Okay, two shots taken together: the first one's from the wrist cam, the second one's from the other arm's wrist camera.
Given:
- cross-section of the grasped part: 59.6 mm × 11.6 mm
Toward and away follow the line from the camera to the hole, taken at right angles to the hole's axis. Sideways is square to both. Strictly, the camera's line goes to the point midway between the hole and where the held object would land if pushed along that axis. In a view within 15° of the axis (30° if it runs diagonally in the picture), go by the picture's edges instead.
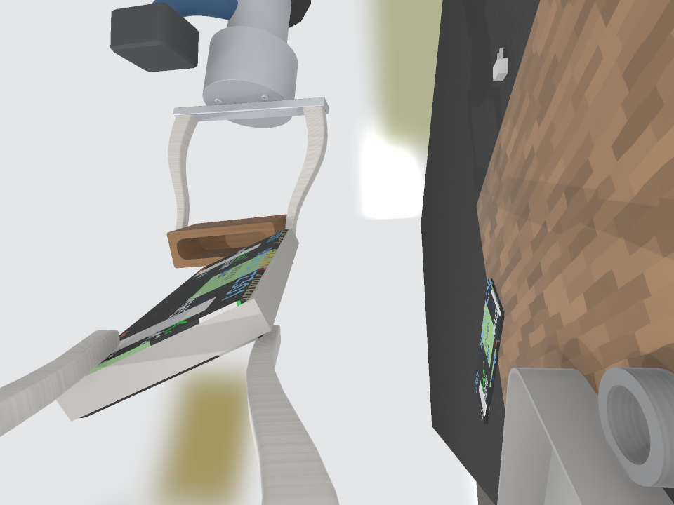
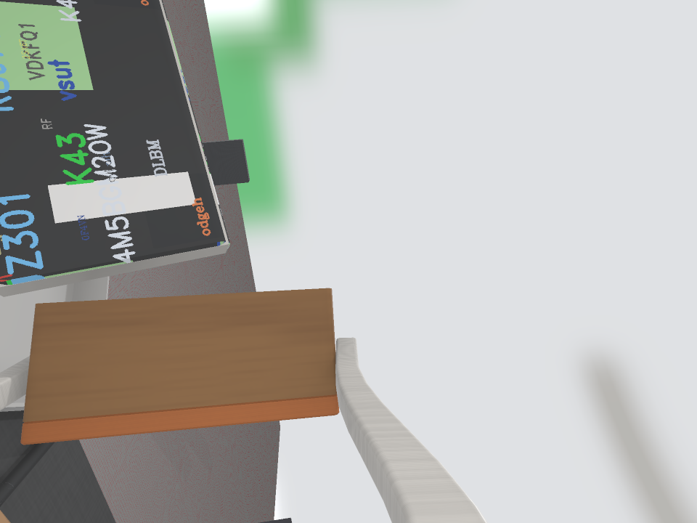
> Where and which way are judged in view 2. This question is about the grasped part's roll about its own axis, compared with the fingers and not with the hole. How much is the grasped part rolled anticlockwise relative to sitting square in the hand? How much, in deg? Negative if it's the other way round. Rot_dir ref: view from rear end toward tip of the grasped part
24
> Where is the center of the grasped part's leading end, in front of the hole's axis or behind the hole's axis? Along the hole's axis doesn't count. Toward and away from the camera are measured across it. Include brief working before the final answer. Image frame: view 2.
View 2: tip at (127, 267), hole at (201, 300)
View 1: tip at (248, 257), hole at (221, 246)
Let g be the gap along the axis, d the offset away from view 2's camera, and s the offset to the right in view 2
s ≈ -19.2 mm
In view 2 it looks 10.1 mm out along the axis: 0.99 g - 0.12 d - 0.01 s = 10.1
In view 1 it looks 12.2 mm across the axis (down is positive): 1.0 d + 0.02 s = 12.2
Solving: g = 11.5 mm, d = 12.6 mm
Answer: behind
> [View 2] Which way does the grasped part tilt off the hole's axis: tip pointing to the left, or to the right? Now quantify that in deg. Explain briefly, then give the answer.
Tip at (127, 267)
50 mm back along its center line: (93, 118)
If it were straight, that would be at (136, 114)
The difference has a component of 44.0 px to the left
At about 3.72 px/mm, that's 44.0 / 3.72 = 11.8 mm
Its rear end leans asin(11.8 / 50) = 14° that way, so its tip points to the right
Answer: right, 14 degrees
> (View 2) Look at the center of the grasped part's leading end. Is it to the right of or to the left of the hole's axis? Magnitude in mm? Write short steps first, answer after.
Tip at (127, 267), hole at (201, 300)
Gap along the axis ≈ 11.5 mm
Pushed straight in, it lands at (125, 307)
Its miss has a component of 75.6 px to the left
Scale that way ≈ 3.93 px/mm
Offset = 75.6 / 3.93 = 19.2 mm
Answer: left, 19.2 mm
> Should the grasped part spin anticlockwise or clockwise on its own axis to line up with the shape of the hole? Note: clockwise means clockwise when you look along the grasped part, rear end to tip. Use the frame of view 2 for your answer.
clockwise
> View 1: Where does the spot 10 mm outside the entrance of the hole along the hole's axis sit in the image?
(212, 250)
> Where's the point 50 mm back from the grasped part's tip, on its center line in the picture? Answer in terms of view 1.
(226, 283)
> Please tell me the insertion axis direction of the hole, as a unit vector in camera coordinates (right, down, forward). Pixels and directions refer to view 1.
[0.20, -0.24, 0.95]
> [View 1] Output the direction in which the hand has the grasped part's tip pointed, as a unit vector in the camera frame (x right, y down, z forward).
[-0.04, -0.20, 0.98]
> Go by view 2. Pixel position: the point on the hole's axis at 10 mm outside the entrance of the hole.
(201, 265)
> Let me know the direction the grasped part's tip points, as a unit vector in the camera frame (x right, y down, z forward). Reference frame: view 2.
[0.31, 0.93, -0.17]
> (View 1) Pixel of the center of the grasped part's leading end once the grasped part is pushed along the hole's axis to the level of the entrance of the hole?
(256, 252)
